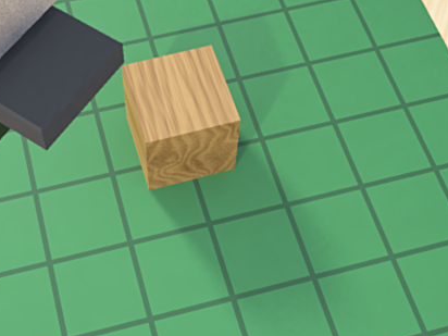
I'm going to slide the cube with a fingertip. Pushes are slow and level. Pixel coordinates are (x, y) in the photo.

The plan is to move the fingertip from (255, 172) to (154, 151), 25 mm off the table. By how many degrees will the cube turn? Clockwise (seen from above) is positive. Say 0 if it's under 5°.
23
